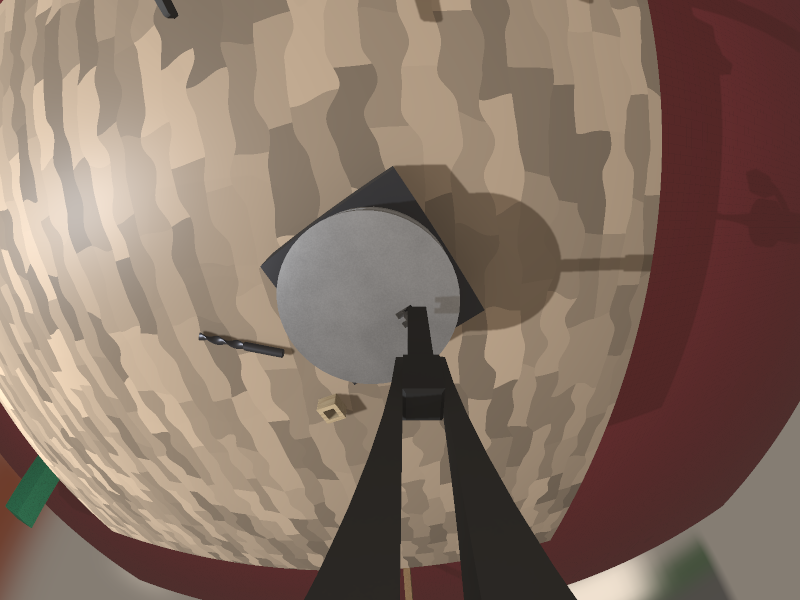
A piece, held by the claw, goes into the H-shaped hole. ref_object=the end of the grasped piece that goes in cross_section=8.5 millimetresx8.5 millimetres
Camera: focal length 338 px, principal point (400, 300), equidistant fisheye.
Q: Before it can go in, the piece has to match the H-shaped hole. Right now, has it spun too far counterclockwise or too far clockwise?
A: clockwise

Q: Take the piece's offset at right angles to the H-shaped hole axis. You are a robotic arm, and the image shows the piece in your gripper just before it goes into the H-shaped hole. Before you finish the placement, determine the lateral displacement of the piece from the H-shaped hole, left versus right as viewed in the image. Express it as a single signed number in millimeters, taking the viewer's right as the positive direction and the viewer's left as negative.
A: +4 mm

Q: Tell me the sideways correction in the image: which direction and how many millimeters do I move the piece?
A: Left, 4 mm

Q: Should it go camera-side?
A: No.

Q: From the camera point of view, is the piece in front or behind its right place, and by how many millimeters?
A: In front, 5 mm
